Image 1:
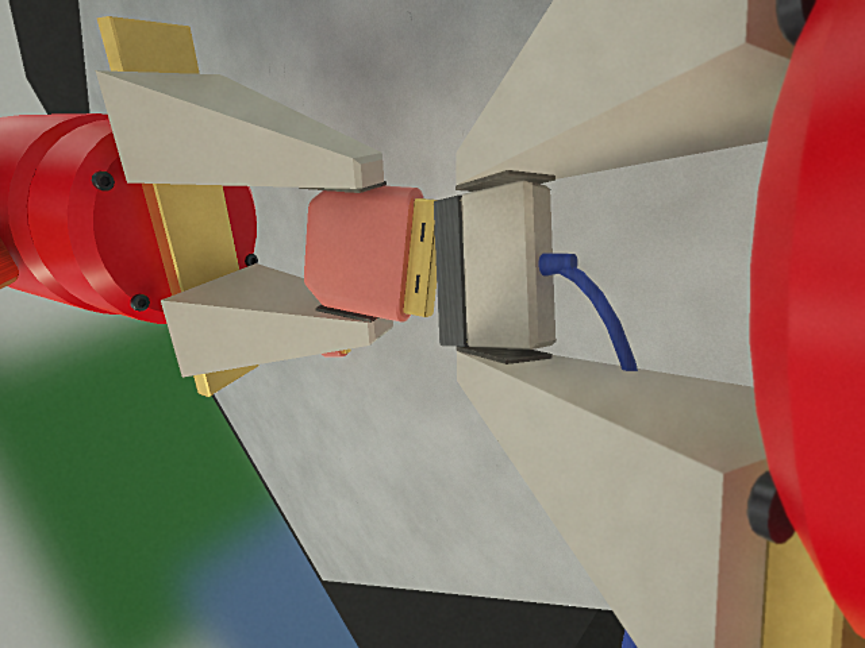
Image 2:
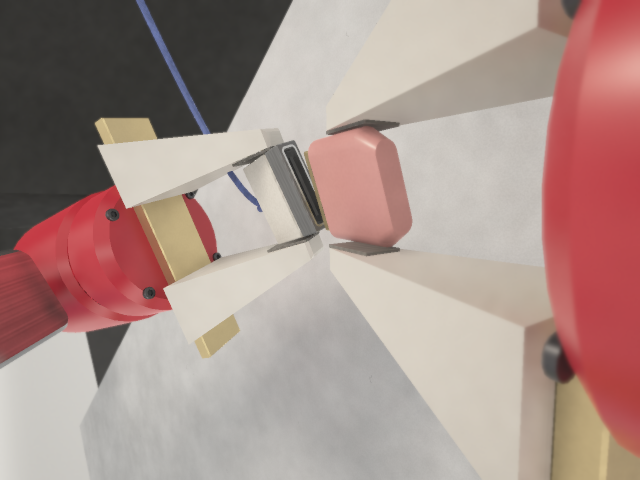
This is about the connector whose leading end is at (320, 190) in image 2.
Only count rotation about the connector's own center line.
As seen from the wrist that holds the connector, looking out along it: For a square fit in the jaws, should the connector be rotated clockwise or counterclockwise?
clockwise

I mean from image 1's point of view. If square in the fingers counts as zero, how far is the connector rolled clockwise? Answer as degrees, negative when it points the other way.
16.7

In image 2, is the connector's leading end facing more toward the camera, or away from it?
away

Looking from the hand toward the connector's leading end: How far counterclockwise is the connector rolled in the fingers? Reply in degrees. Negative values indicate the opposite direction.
16.7
